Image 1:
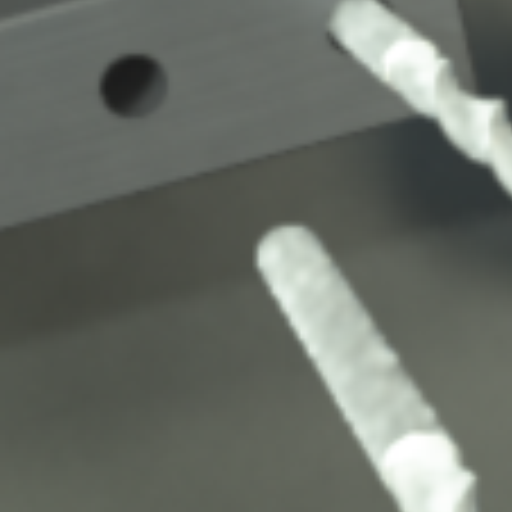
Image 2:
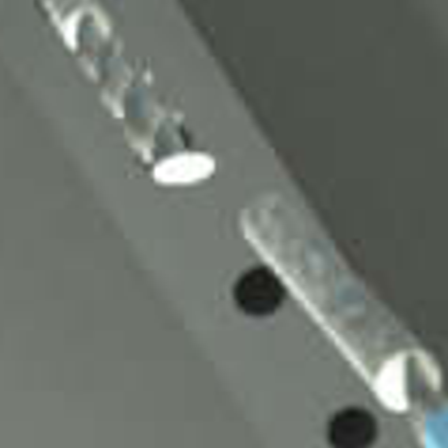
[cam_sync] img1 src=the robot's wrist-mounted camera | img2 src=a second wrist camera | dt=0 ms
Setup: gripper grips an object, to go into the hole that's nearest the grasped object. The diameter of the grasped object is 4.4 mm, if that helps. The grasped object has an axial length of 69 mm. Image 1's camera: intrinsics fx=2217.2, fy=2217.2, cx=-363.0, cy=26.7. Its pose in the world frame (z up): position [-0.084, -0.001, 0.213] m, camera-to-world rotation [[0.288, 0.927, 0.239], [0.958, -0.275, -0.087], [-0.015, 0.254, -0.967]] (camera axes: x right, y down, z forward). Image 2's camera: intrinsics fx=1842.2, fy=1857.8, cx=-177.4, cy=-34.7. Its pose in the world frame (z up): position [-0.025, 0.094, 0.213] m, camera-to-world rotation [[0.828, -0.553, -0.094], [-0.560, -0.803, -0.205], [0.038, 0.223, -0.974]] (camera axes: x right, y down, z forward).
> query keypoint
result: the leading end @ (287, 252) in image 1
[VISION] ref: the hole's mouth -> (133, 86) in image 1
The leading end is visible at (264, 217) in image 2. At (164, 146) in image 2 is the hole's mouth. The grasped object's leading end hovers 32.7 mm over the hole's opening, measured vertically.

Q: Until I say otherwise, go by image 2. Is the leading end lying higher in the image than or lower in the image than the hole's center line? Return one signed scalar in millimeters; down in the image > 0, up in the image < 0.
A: -4.7
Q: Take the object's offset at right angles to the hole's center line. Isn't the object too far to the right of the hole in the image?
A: Yes
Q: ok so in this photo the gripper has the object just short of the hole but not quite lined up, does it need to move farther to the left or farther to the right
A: farther to the left
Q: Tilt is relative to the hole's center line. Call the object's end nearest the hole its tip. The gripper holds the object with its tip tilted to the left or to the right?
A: The tip is tilted to the left.
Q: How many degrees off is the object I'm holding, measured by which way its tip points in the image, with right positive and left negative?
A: -3°
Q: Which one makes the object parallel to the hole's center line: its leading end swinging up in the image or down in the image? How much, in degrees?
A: 0°
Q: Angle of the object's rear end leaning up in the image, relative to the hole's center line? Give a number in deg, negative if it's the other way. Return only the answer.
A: 0
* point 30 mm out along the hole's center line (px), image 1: (220, 205)
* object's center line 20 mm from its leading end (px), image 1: (368, 382)
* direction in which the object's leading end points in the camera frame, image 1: [0.03, -0.30, 0.95]
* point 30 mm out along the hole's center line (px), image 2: (240, 258)
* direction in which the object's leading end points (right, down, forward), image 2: [-0.09, -0.23, 0.97]
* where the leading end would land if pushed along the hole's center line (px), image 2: (177, 101)
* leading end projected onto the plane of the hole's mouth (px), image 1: (182, 114)
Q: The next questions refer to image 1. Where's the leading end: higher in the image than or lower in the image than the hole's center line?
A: lower
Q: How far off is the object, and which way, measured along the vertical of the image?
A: 2.5 mm toward the bottom
